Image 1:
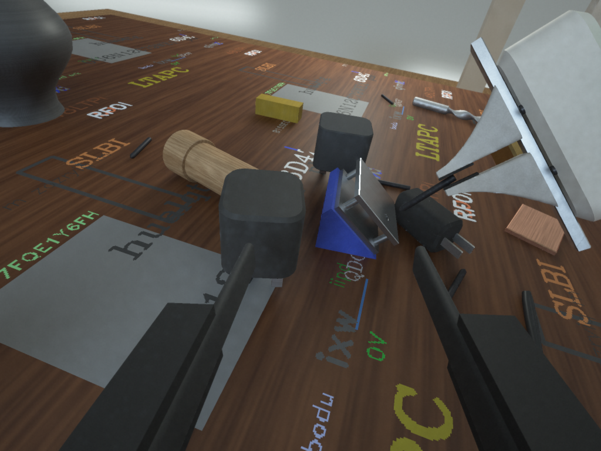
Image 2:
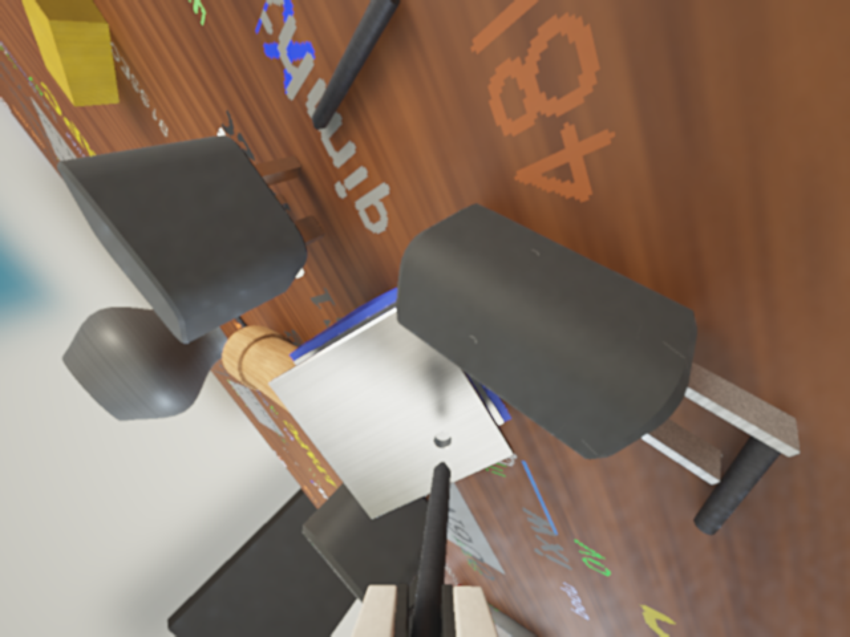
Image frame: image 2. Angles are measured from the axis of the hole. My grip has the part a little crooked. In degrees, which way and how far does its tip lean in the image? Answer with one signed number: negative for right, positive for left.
-4°

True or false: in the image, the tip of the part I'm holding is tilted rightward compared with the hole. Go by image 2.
True

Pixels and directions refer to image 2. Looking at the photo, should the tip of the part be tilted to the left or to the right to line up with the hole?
To the left.

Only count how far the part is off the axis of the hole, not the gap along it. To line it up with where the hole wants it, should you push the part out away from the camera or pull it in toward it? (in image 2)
Push out

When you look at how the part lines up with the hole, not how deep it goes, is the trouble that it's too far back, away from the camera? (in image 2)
No

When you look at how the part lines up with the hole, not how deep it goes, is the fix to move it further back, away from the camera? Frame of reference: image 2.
Yes

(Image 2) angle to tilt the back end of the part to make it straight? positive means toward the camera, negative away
+2°

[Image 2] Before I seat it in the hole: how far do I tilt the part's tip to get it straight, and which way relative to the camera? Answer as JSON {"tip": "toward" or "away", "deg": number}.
{"tip": "away", "deg": 2}
